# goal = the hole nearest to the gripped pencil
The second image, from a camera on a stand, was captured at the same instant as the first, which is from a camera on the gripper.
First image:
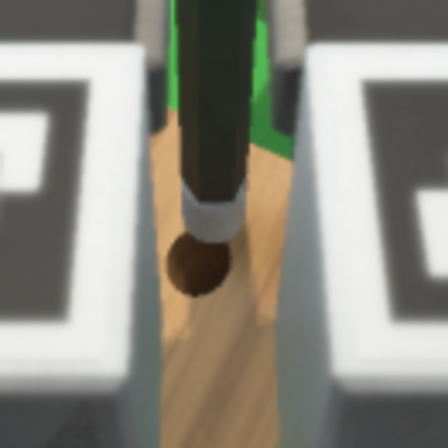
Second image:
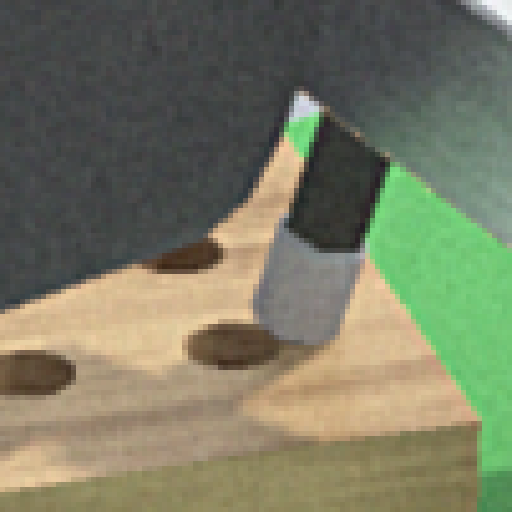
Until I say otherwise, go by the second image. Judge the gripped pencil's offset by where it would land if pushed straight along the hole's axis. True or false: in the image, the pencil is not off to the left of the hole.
True
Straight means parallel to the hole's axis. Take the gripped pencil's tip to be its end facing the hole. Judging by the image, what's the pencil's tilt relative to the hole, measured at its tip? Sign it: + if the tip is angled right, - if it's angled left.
-15°
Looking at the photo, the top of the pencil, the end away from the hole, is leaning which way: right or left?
right
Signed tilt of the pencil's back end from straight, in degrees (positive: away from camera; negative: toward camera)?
-7°
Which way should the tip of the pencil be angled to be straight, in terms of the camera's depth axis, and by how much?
Toward the camera, 7°
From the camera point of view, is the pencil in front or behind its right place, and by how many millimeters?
Behind, 2.3 mm
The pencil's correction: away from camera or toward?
Toward the camera.
